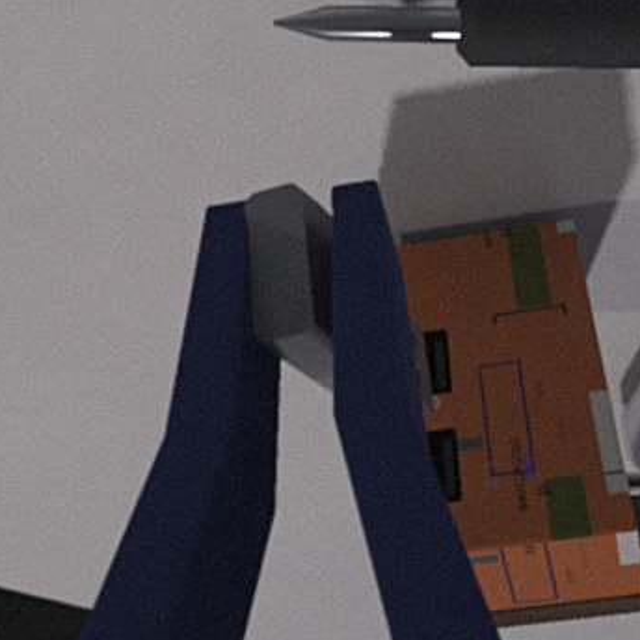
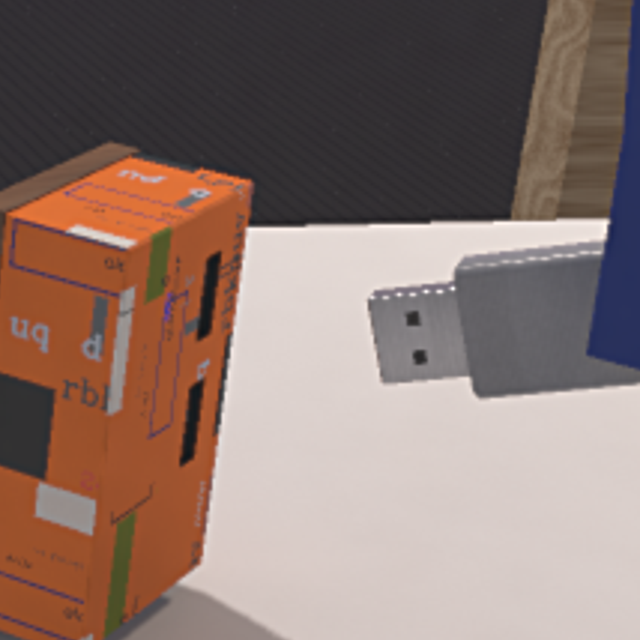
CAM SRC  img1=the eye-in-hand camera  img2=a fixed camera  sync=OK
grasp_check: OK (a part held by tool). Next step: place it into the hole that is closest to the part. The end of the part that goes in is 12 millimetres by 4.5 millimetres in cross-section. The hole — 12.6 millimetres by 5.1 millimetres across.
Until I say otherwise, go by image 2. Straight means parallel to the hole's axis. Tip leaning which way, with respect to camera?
Toward the camera.
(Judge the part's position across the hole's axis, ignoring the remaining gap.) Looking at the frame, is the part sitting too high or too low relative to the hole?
Too high
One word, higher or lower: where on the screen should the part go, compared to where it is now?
lower
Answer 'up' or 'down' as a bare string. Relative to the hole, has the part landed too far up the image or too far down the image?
up
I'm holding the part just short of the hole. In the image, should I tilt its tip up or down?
Up
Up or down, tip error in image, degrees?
Down 21°
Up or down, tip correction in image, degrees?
Up 21°
